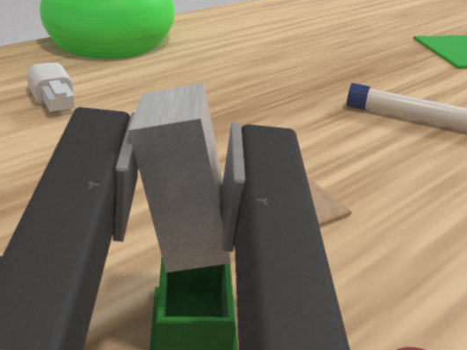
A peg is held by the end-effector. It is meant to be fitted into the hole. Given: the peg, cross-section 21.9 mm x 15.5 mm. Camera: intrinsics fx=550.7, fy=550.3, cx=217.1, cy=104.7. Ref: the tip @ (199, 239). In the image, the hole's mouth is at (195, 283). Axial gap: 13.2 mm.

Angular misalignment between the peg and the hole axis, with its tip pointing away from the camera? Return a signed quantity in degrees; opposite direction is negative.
-4.3

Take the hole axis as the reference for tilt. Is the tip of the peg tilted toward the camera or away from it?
toward

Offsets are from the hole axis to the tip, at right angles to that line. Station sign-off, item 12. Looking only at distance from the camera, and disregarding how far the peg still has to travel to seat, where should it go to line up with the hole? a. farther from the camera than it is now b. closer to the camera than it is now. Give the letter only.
b

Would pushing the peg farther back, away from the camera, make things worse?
Yes

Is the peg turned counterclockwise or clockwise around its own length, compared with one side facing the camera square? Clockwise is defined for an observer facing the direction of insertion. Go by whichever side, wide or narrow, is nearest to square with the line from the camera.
clockwise

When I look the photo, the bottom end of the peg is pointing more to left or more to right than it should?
right

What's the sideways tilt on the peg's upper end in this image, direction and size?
Left, 13.3°

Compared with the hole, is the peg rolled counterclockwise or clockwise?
clockwise

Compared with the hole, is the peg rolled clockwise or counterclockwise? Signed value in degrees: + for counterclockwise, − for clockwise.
-2.1

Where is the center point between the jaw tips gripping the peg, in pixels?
(183, 150)

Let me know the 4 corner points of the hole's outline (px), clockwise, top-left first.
(167, 253), (224, 254), (228, 317), (163, 316)

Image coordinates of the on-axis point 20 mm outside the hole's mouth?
(198, 221)

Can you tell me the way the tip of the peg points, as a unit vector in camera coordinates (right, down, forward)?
[0.18, 0.91, 0.37]

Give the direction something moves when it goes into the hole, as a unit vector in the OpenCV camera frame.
[-0.05, 0.90, 0.44]

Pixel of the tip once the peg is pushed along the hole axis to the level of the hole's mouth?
(197, 279)

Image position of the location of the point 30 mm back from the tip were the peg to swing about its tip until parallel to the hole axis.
(205, 136)
